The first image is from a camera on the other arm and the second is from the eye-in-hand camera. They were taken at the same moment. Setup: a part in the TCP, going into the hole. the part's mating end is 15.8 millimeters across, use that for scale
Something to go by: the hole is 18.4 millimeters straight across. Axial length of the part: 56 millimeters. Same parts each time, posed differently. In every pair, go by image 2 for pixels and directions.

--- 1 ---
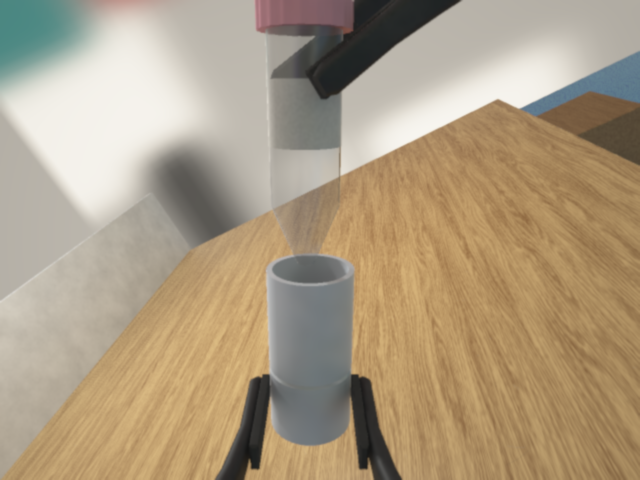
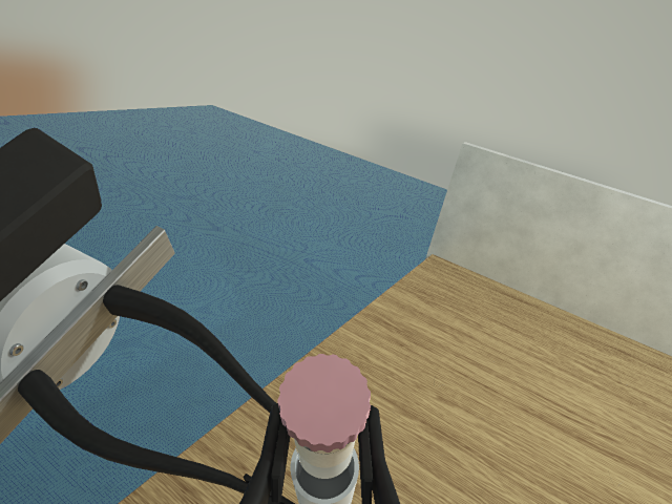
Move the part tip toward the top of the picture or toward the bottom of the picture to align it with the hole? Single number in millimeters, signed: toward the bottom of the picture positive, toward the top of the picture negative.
1.2
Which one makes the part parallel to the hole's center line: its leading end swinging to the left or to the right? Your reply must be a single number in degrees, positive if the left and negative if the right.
0

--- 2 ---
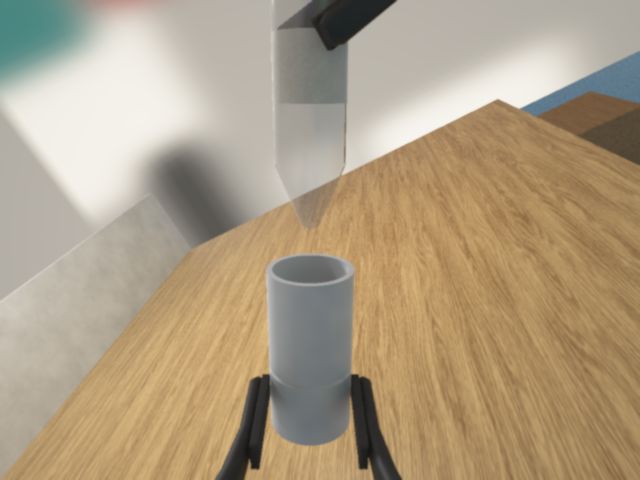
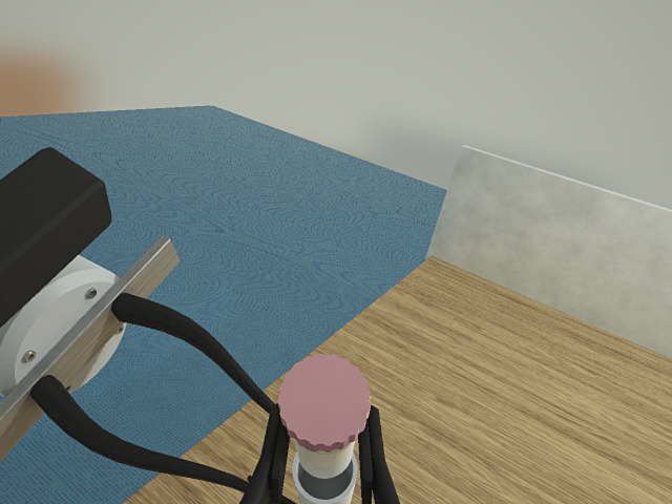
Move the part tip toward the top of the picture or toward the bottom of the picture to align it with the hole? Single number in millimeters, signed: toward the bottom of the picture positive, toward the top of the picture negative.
0.0
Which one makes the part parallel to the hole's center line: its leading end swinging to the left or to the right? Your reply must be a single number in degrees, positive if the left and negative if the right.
0

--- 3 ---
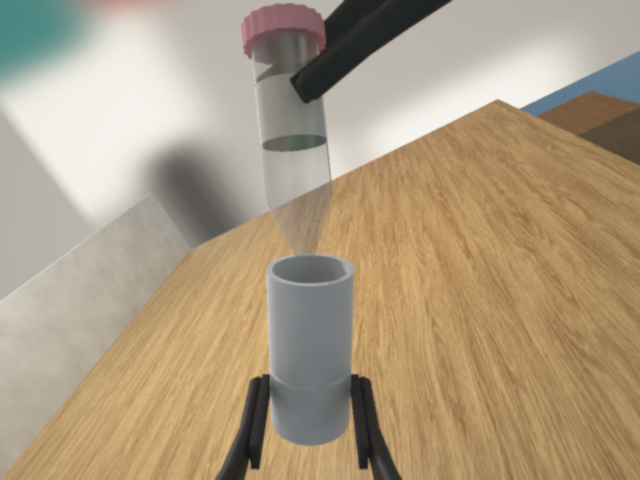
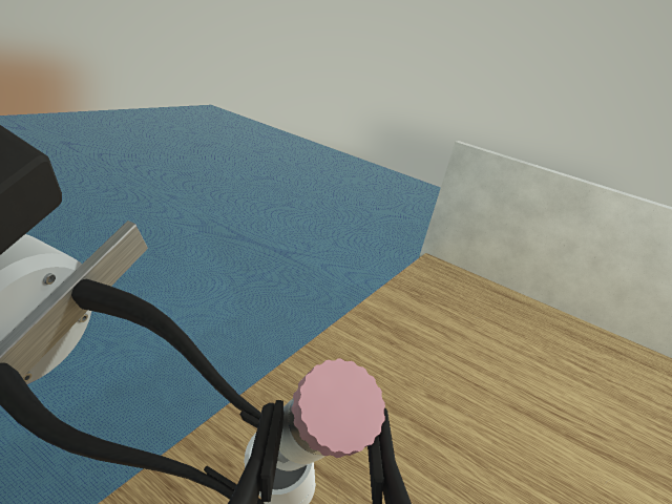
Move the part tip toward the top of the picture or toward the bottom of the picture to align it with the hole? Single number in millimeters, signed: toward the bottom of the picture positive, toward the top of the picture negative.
1.6
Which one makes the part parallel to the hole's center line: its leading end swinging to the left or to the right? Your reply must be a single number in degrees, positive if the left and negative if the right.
-20

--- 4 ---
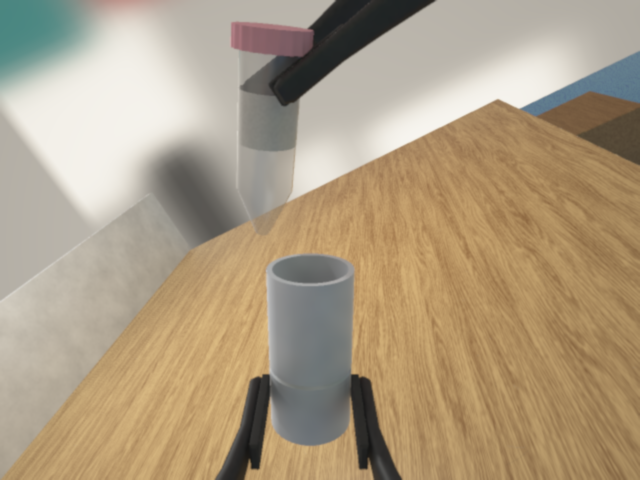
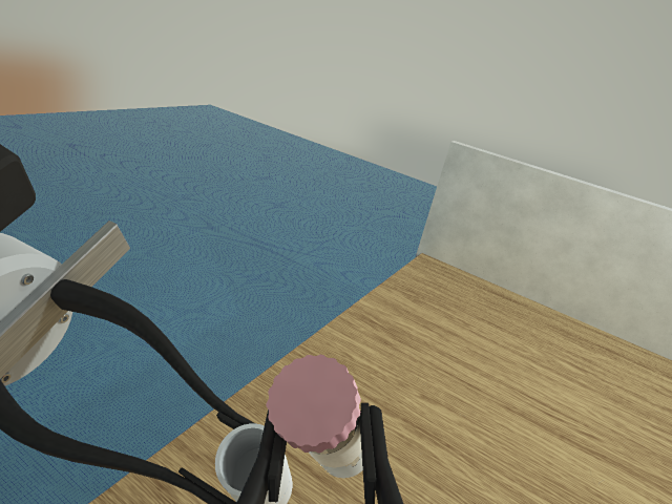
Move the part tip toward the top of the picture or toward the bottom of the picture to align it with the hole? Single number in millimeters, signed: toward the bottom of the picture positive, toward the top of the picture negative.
-0.2
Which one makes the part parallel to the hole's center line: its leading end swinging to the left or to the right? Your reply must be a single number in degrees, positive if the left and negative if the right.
11

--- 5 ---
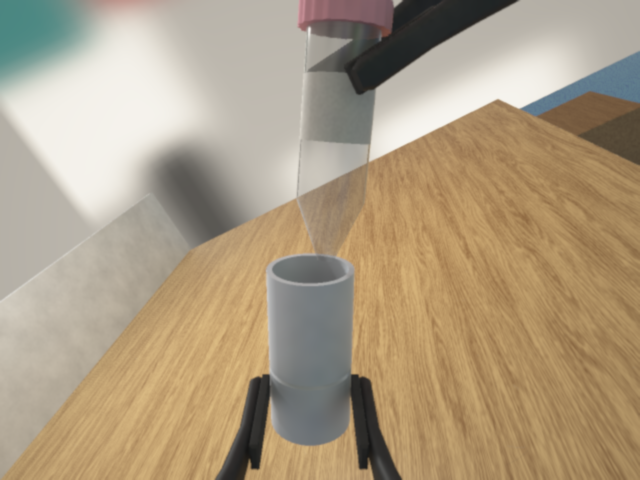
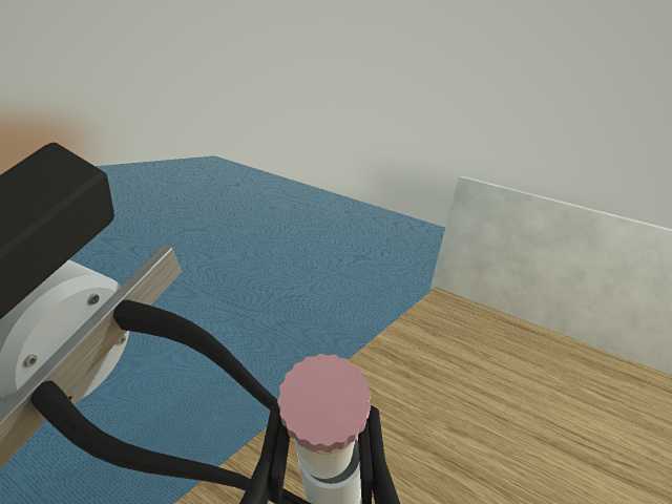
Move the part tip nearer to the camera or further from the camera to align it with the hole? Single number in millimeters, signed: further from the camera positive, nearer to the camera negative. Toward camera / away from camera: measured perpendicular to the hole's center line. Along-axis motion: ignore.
3.0
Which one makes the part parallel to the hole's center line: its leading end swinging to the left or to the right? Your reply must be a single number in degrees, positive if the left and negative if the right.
-1
